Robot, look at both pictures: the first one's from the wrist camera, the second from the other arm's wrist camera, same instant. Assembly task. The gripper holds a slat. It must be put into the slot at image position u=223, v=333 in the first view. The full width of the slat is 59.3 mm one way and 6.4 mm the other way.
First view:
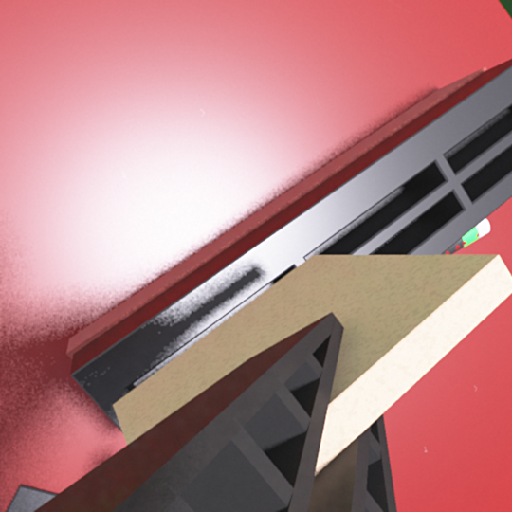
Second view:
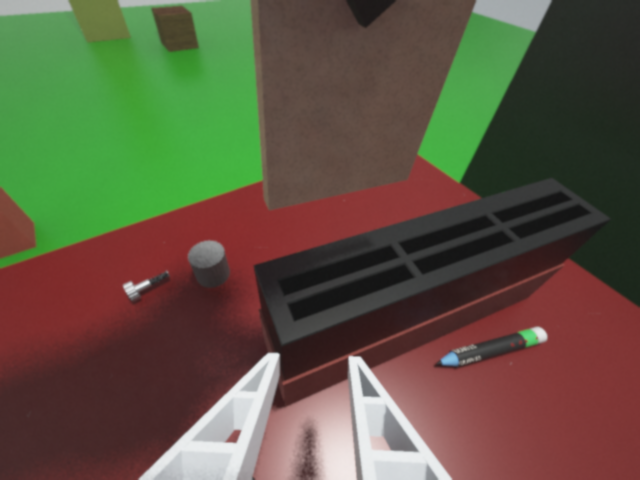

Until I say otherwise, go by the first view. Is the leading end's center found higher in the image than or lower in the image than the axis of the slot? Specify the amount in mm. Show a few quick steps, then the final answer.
Leading end at [228, 333], slot at [223, 333]
Gap along the axis ≈ 43.1 mm
Pushed straight in, it lands at [201, 319]
Its miss has a component of 15.8 px up in the image
Scale that way ≈ 3.19 px/mm
Offset = 15.8 / 3.19 = 5.0 mm
=> Higher, 5.0 mm
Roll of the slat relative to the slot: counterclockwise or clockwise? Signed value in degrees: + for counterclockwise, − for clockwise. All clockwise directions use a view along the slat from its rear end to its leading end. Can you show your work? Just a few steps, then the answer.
Across its leading end, its midline runs from [121, 414] to [319, 264]
Matched to the slot, that would run from [121, 414] to [319, 264]
So it's rolled about 0°
=> 0
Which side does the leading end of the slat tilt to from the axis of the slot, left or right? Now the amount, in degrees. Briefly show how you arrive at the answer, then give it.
Leading end at [228, 333]
50 mm back along its center line: [288, 361]
If it were straight, that would be at [280, 362]
The difference has a component of 8.6 px right
At about 5.4 px/mm, that's 8.6 / 5.4 = 1.6 mm
Its rear end leans asin(1.6 / 50) = 2° that way, so its leading end points left
=> Left, 2°
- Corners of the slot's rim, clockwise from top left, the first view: [127, 388], [293, 266], [308, 285], [145, 409]
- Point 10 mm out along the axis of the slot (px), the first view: [229, 337]
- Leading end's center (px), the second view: [340, 189]
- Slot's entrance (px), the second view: [342, 267]
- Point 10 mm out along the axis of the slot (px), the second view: [344, 254]
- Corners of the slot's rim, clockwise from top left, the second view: [278, 280], [391, 244], [399, 256], [284, 294]
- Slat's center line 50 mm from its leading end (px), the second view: [366, 42]
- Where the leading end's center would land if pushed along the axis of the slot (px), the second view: [330, 257]
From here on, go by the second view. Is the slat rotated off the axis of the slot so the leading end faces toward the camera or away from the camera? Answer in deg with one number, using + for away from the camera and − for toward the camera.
0
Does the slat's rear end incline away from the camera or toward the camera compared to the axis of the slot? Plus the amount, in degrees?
0°
